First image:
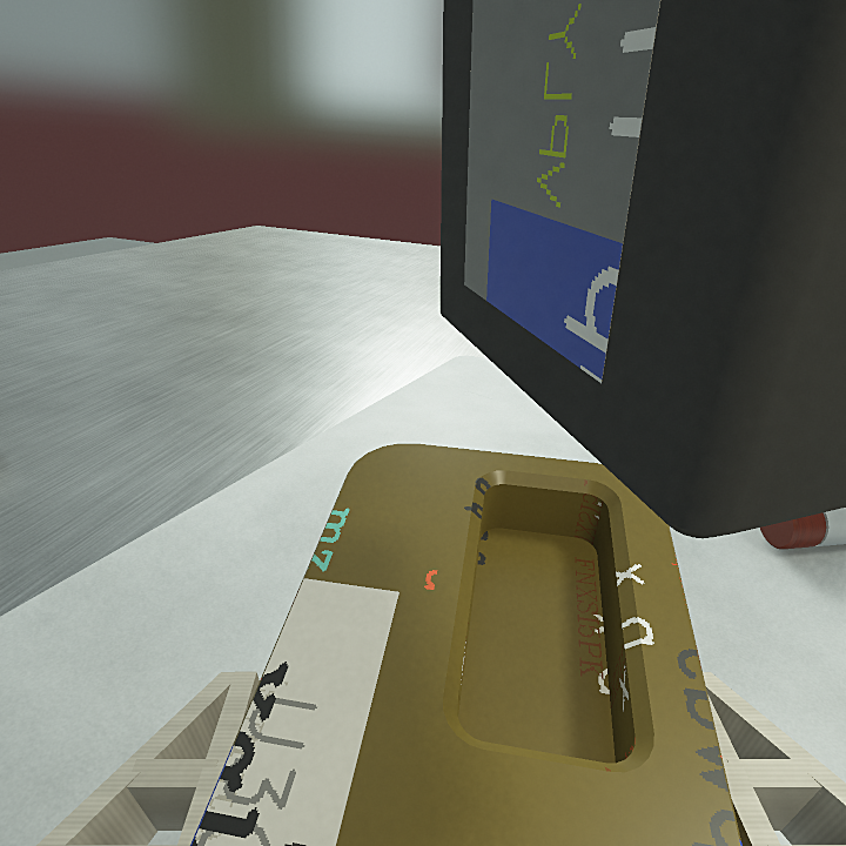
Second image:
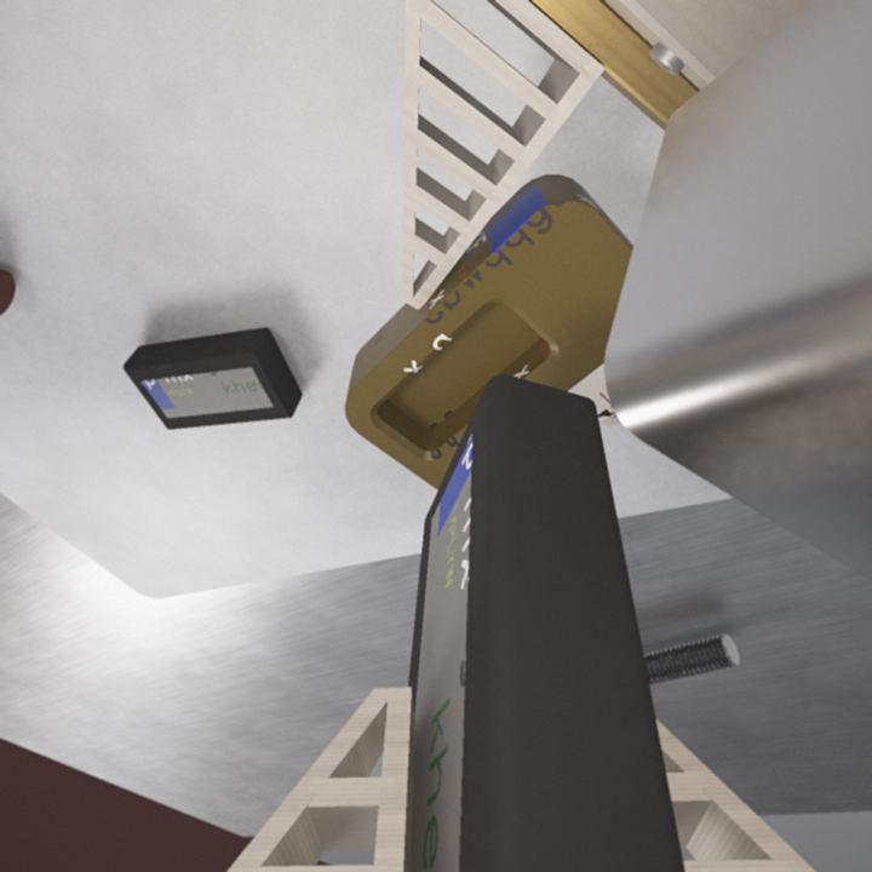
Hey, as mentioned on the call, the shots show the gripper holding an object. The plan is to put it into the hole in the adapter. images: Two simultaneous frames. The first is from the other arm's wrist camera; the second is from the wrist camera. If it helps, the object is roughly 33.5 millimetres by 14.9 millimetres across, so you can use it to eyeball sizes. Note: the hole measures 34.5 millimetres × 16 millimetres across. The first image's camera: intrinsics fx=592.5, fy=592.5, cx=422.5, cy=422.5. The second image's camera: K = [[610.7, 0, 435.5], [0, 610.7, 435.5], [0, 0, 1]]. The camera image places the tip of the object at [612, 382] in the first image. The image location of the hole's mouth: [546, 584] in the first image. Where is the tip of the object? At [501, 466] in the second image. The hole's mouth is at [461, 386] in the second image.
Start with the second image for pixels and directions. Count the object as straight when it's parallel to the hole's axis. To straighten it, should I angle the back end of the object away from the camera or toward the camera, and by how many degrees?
Toward the camera, 6 degrees
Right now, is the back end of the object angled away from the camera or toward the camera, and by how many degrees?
Away from the camera, 6 degrees
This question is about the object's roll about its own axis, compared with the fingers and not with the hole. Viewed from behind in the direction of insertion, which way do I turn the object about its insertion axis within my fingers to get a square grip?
Anticlockwise
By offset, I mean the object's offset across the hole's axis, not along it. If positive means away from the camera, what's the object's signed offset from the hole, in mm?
-5.3 mm
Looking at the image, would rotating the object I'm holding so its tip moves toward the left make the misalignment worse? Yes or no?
No
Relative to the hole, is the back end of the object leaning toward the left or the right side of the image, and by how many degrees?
Toward the left side, 5 degrees
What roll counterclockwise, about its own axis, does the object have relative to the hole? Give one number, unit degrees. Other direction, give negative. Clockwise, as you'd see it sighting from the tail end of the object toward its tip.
27
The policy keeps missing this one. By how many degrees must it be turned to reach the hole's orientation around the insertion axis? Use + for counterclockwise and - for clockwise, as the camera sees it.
-27°
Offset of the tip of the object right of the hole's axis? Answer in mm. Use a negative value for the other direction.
5.3
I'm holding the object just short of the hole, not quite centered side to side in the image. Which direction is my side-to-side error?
Rightward.
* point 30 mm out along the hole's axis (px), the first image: [593, 339]
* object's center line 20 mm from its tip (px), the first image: [668, 36]
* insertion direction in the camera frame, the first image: [0.00, 0.81, 0.58]
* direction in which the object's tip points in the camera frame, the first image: [0.00, 0.88, 0.47]
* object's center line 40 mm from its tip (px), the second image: [506, 759]
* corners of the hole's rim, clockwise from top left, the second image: [371, 416], [499, 299], [557, 354], [429, 459]
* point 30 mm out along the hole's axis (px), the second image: [467, 493]
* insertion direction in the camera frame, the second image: [0.00, -0.61, 0.80]
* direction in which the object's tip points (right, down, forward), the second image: [0.06, -0.69, 0.72]
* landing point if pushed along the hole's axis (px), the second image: [486, 360]
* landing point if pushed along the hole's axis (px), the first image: [553, 645]
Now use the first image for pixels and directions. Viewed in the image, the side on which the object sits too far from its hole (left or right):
Right
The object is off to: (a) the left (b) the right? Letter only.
b
